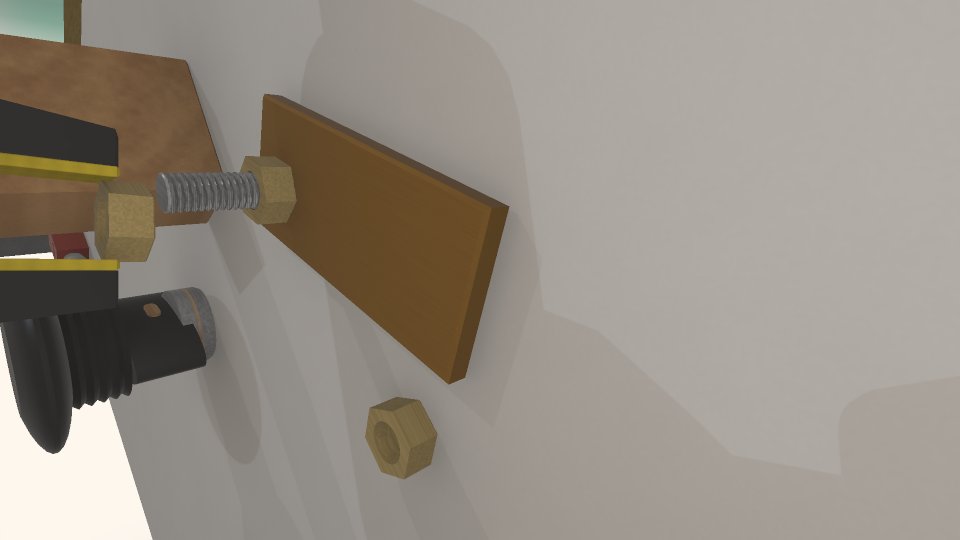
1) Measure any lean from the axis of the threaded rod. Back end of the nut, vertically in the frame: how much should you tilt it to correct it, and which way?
8°, down
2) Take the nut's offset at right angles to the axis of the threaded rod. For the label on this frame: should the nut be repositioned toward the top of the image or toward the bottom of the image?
Top
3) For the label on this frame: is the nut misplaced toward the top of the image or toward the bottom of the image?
Bottom
